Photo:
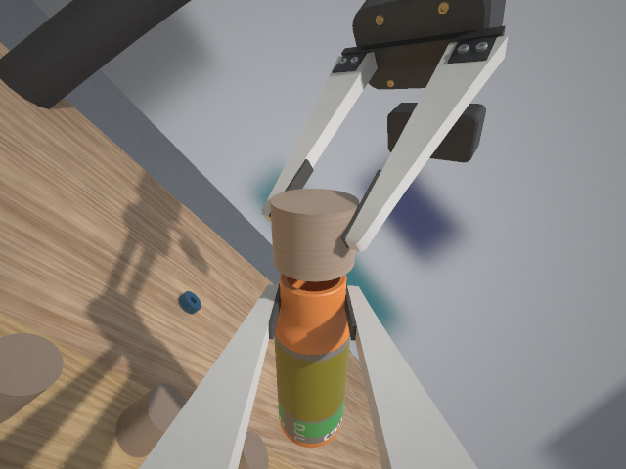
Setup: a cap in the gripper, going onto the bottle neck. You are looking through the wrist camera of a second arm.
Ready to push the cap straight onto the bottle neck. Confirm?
Yes. It's lined up and straight, so push it straight on.
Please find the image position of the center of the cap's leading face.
(313, 259)
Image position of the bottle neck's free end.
(313, 275)
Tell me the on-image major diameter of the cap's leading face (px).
81 px
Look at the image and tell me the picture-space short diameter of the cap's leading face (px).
40 px
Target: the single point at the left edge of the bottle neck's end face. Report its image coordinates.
(281, 274)
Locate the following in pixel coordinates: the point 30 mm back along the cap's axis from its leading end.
(314, 200)
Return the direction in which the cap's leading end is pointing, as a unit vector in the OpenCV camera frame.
[-0.01, 0.91, 0.41]
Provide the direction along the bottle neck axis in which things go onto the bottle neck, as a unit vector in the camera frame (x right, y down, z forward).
[-0.01, 0.91, 0.41]
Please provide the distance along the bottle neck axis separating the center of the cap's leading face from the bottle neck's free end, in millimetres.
9 mm
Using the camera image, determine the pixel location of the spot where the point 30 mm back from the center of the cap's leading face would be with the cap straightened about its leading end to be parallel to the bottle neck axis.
(314, 200)
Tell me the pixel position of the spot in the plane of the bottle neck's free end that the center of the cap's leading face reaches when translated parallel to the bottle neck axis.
(313, 275)
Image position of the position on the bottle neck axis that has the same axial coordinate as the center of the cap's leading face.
(313, 259)
